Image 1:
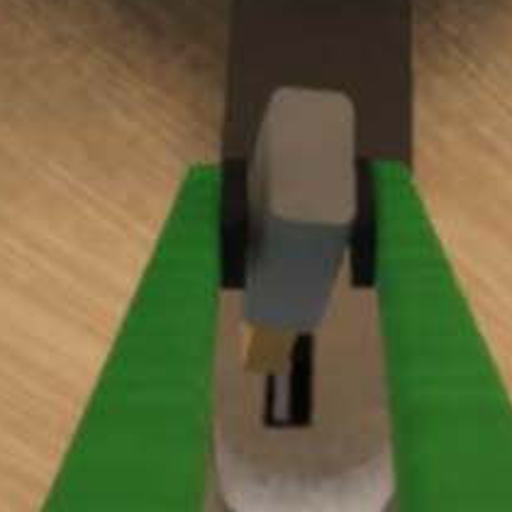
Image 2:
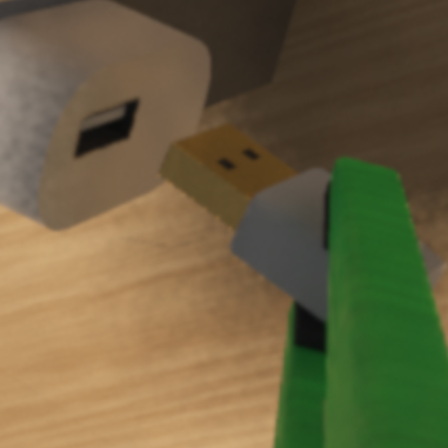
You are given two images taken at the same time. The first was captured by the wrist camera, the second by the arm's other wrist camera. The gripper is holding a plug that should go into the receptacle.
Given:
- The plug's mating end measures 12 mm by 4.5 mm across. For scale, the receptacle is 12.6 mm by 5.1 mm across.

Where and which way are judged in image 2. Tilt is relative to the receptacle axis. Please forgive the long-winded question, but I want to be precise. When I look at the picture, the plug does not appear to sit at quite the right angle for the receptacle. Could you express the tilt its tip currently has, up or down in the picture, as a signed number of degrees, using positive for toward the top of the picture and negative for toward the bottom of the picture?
+10°
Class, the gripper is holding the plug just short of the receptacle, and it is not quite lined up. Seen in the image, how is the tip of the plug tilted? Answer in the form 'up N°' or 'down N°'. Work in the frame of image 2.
up 10°
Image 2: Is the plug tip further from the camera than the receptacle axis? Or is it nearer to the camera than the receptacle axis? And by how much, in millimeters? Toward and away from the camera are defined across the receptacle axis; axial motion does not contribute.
Nearer, 1.7 mm
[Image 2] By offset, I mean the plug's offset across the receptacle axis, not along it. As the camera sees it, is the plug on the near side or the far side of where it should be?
the near side
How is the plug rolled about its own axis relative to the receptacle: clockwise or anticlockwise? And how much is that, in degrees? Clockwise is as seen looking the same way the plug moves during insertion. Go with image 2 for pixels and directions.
Anticlockwise, 2°
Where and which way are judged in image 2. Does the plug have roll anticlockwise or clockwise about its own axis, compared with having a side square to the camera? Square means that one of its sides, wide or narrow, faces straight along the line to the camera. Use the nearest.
Anticlockwise
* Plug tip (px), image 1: (263, 324)
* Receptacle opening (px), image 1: (289, 378)
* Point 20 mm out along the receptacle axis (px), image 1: (288, 272)
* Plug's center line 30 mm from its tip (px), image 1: (310, 160)
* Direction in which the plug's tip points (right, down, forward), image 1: [-0.17, 0.50, 0.85]
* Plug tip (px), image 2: (193, 147)
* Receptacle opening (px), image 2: (106, 127)
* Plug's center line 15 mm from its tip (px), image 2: (294, 222)
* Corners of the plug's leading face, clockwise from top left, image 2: (170, 141), (228, 121), (213, 152), (156, 174)
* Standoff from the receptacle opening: 11.5 mm
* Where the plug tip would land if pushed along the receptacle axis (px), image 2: (109, 107)
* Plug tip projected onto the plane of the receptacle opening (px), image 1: (265, 383)
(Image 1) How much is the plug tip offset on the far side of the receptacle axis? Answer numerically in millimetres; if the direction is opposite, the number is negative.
-0.6
